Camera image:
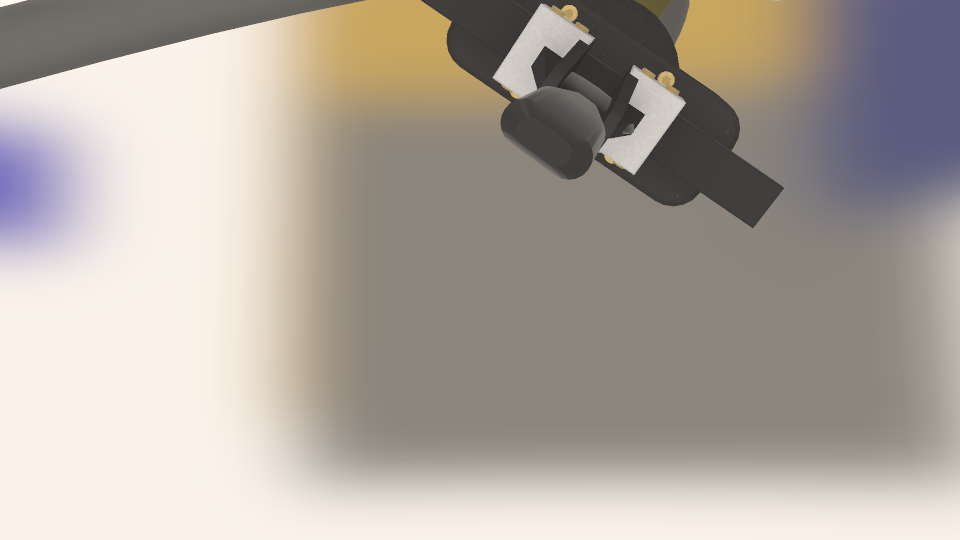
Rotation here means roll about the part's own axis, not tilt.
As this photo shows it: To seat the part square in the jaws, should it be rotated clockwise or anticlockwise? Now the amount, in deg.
anticlockwise, 1.6°

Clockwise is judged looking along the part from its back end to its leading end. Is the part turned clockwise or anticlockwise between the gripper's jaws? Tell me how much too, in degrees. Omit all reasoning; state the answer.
anticlockwise, 1.6°

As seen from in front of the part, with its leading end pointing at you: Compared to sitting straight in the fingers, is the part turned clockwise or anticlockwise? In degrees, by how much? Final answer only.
clockwise, 1.6°
